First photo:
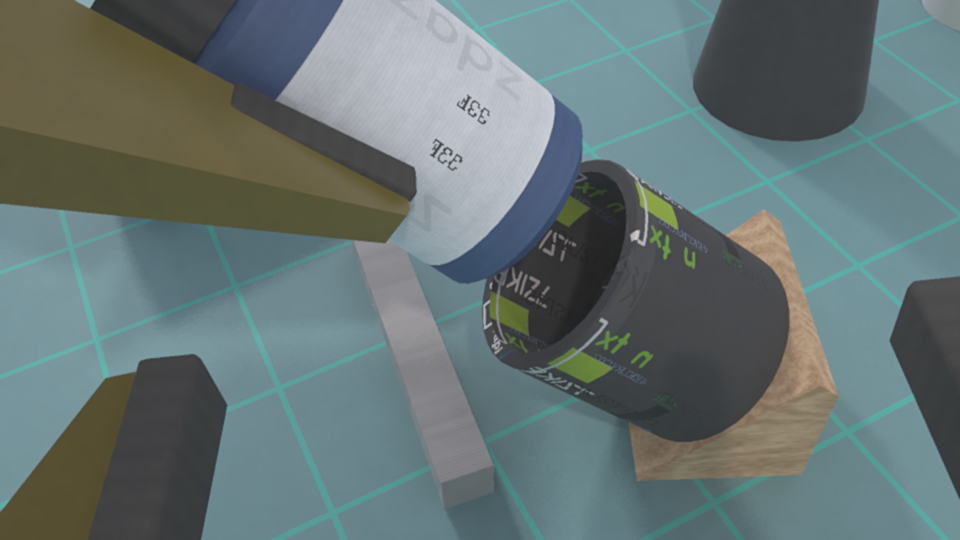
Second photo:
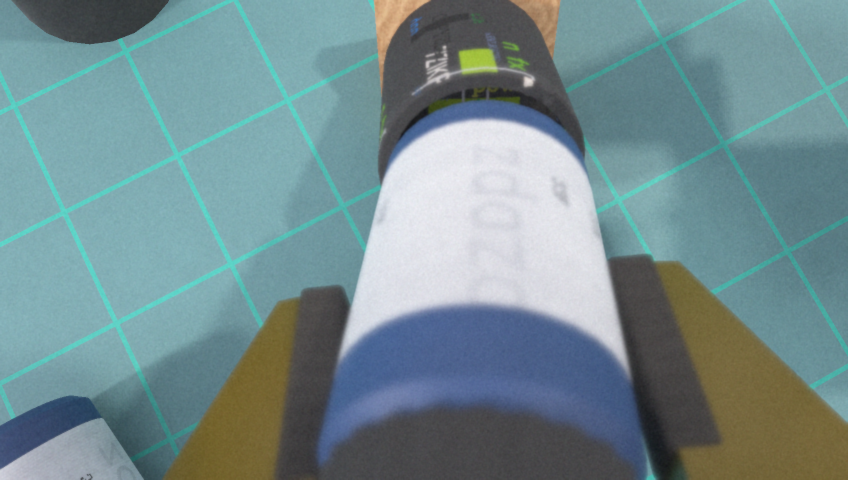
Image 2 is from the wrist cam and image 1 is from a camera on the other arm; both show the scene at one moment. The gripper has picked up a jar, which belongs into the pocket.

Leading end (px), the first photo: (519, 201)
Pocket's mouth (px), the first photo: (553, 260)
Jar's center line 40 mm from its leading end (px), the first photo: (295, 40)
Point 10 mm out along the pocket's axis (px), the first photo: (506, 233)
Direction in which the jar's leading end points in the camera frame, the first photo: [0.76, 0.50, 0.42]
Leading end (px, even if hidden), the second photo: (484, 184)
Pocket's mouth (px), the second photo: (481, 169)
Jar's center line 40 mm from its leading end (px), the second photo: (479, 405)
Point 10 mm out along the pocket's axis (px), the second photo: (487, 203)
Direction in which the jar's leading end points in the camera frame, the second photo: [0.08, -0.65, 0.75]
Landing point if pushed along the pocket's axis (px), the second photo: (477, 141)
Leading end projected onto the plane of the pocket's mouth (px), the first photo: (578, 236)
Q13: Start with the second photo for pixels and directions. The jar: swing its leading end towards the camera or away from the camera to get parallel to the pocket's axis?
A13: Towards
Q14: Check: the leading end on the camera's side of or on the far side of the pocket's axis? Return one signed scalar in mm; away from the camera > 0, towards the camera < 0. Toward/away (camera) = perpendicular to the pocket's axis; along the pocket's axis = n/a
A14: -6
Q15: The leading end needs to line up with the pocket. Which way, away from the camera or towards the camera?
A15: Away
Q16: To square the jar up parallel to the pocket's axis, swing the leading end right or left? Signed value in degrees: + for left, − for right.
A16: +6
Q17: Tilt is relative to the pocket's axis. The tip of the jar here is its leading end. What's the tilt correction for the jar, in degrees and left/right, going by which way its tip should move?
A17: 6° left
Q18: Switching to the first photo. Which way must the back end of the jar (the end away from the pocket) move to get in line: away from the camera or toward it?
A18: Toward it
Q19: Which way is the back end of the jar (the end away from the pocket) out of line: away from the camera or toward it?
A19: Away from the camera
